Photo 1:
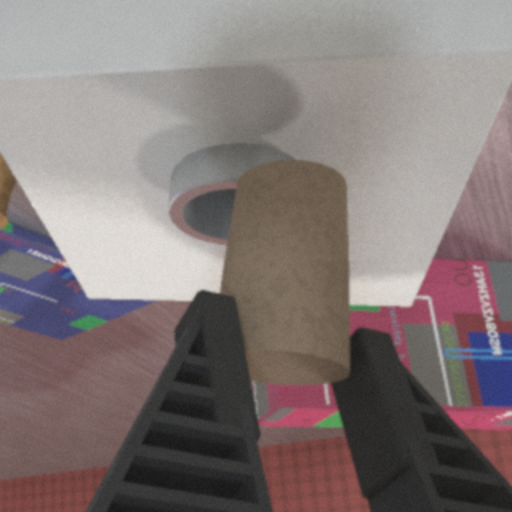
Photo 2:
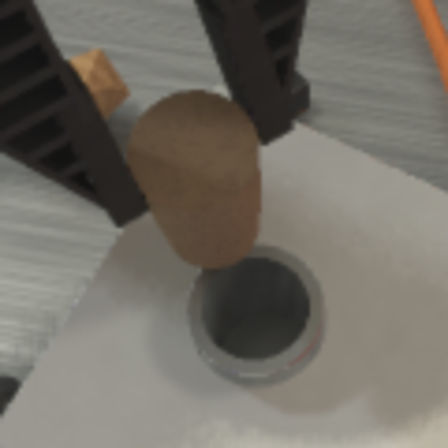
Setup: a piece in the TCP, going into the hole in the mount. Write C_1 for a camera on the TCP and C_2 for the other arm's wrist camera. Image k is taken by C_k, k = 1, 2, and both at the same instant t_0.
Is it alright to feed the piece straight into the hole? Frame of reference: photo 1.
Not yet. Swing the piece's tail end 3° toward the viewer, pivoting on its tip. Move the piece 10.4 mm to the left and 16.8 mm away from the viewer. Then slide it straight in.
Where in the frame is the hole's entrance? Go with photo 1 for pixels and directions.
[235, 216]
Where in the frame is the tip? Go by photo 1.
[291, 186]
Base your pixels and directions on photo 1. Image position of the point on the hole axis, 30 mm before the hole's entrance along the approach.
[227, 350]
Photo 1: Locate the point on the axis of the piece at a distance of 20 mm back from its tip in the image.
[283, 287]
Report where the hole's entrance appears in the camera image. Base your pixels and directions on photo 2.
[255, 308]
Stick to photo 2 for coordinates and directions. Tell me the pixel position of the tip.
[212, 224]
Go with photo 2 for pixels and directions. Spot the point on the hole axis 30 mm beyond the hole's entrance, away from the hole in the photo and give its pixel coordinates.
[240, 250]
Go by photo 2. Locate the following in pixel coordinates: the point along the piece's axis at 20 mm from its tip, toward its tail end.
[202, 185]
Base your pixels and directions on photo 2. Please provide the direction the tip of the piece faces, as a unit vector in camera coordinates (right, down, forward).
[0.05, 0.23, 0.97]
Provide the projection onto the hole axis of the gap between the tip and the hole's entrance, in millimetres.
2.8
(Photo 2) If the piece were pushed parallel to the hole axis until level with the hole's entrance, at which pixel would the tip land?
[214, 229]
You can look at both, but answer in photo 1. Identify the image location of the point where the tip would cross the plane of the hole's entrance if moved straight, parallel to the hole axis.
[291, 173]
